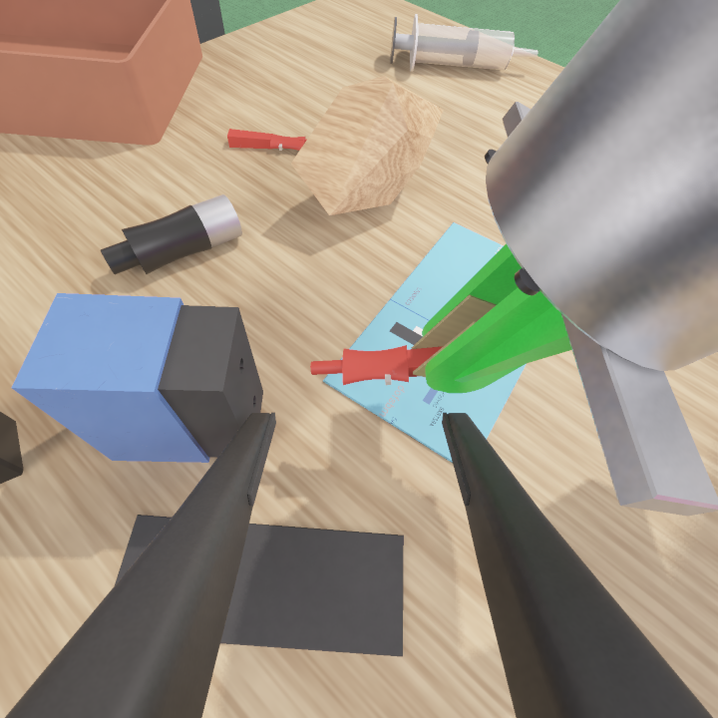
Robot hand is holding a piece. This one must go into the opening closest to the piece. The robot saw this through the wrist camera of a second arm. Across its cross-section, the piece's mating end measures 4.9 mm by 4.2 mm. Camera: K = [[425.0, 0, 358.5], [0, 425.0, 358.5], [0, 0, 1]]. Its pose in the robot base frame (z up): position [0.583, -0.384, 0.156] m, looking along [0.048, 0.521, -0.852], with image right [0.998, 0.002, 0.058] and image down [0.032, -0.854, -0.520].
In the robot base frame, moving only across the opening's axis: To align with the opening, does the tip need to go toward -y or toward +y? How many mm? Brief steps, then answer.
Move toward the bottom of the picture ≈ 0.0 mm, along [0.00, -0.87, -0.50]
Move away from the viewer ≈ -0.1 mm, along [0.00, 0.50, -0.87]
y: 0.0 × -0.87 + -0.1 × 0.5 = 0.0 mm
Final answer: 0.0 mm
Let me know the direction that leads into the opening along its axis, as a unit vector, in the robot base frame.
[-1.00, 0.00, 0.00]
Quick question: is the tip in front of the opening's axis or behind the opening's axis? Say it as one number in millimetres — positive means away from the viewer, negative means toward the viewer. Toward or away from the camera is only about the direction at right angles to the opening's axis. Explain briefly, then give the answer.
Tip at [311, 368], opening at [241, 365]
Gap along the axis ≈ 21.5 mm
Pushed straight in, it lands at [241, 365]
Its miss has a component of 0.1 px away from the viewer
Scale that way ≈ 0.74 px/mm
Offset = 0.1 / 0.74 = 0.1 mm
Final answer: +0.1
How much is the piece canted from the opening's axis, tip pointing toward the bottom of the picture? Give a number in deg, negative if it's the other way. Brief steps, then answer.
Tip at [311, 368]
30 mm back along its center line: [408, 363]
If it were straight, that would be at [407, 371]
The difference has a component of 7.8 px toward the top of the picture
At about 3.24 px/mm, that's 7.8 / 3.24 = 2.4 mm
Its back end leans asin(2.4 / 30) = 5° that way, so its tip points toward the bottom of the picture
Final answer: +5
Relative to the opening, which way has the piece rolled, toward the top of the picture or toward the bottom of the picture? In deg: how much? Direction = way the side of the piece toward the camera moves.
Can't tell exactly from this view: probably between 7° up and 23° down. A closer look or another angle would help.
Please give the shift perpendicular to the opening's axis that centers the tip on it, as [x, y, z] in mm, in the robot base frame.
[0.0, 0.0, 0.1]
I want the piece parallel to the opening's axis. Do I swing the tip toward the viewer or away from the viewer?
toward
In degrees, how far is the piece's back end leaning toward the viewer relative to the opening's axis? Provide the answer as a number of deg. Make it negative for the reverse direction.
+9
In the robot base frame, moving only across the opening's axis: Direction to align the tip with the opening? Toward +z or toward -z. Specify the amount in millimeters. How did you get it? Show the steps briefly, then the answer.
Move toward the bottom of the picture ≈ 0.0 mm, along [0.00, -0.87, -0.50]
Move away from the viewer ≈ -0.1 mm, along [0.00, 0.50, -0.87]
z: 0.0 × -0.5 + -0.1 × -0.87 = 0.1 mm
Final answer: +z, 0.1 mm
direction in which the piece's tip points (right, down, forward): [-0.99, 0.05, 0.11]
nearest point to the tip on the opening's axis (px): [311, 368]
